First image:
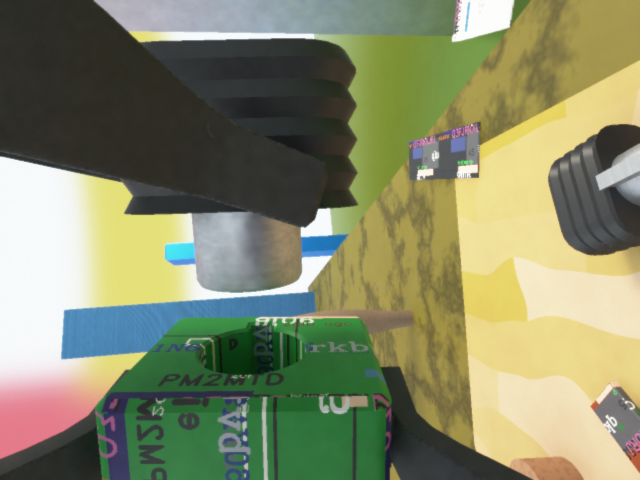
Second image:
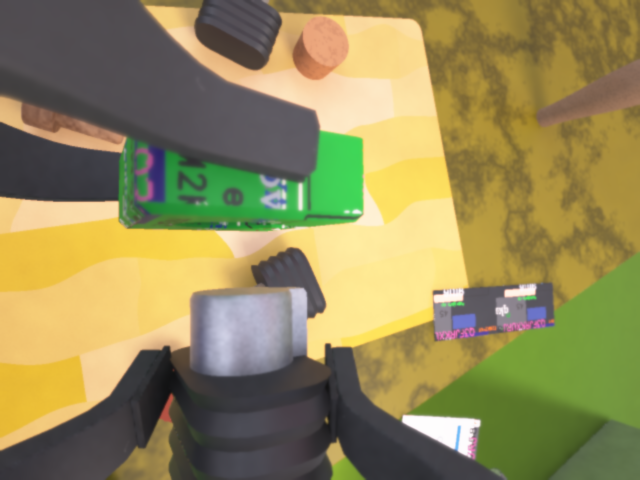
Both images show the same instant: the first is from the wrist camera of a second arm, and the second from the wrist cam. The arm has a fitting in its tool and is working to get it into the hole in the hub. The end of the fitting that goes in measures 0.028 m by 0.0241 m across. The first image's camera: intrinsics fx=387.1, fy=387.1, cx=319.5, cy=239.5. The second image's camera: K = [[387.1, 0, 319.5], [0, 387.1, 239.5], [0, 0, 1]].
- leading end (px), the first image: (251, 278)
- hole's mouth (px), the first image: (253, 347)
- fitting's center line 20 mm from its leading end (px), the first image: (245, 192)
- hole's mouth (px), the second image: (231, 225)
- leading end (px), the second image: (242, 290)
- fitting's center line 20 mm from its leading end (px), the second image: (242, 374)
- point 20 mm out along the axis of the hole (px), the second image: (231, 309)
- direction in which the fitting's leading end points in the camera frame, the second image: [-0.02, -1.00, 0.05]
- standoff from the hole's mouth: 16 mm
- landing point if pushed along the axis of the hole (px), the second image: (242, 225)
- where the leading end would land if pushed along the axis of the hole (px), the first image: (253, 343)

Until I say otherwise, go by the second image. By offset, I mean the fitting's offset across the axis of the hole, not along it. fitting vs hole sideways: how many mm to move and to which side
3 mm, left

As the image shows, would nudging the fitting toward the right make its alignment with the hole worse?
Yes

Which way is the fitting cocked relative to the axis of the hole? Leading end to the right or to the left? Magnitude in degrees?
0°

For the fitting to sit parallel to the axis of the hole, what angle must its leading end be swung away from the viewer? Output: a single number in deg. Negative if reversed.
-1

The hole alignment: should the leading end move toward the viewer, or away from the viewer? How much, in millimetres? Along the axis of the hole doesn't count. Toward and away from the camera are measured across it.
0 mm

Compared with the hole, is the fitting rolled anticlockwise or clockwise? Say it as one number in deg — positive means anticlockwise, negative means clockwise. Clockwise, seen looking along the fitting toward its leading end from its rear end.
1
